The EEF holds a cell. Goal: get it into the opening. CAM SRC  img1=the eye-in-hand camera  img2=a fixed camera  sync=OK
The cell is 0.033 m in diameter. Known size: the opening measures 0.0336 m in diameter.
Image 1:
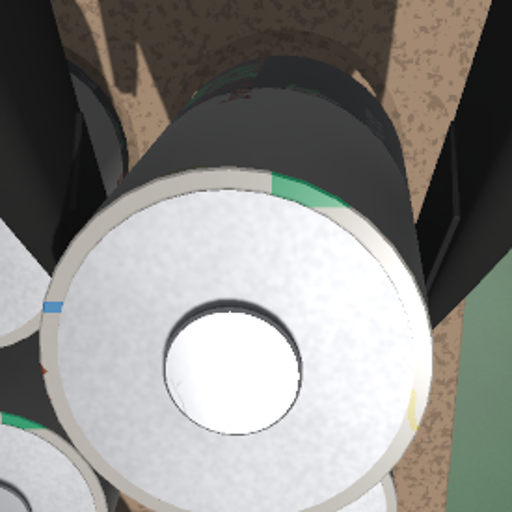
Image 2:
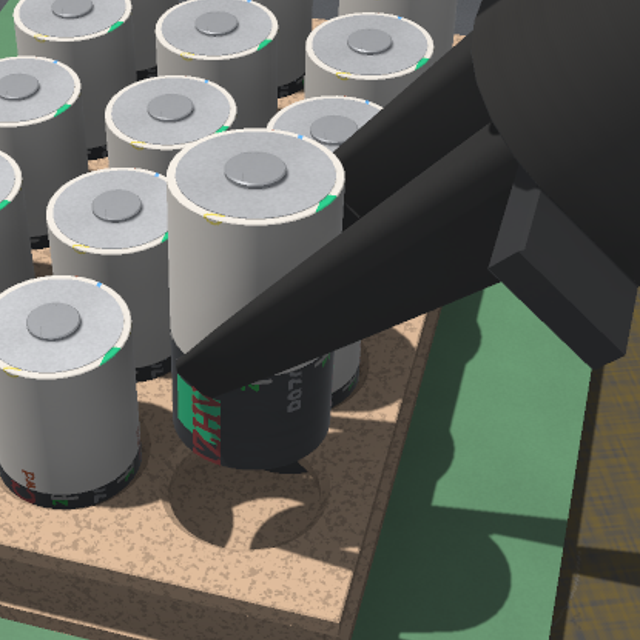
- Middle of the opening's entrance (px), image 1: (283, 158)
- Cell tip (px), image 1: (283, 183)
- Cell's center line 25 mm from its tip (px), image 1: (268, 238)
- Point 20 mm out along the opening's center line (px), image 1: (283, 191)
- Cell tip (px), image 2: (251, 417)
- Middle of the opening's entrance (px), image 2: (244, 485)
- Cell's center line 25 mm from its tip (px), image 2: (252, 324)
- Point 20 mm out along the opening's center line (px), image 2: (243, 421)
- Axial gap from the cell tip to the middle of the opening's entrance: 22 mm
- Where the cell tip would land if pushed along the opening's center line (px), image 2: (251, 486)
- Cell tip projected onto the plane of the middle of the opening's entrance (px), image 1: (284, 147)

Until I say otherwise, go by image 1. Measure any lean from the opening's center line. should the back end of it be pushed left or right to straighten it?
right

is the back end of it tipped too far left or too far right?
left

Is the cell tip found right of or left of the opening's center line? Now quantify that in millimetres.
0 mm

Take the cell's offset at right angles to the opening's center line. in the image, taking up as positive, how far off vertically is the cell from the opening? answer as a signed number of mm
+2 mm

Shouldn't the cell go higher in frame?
No

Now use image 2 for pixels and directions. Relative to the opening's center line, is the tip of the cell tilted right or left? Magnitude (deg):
1° left

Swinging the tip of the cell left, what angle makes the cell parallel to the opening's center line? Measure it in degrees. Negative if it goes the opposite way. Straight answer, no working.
-1

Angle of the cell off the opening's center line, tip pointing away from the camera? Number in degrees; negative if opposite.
-3
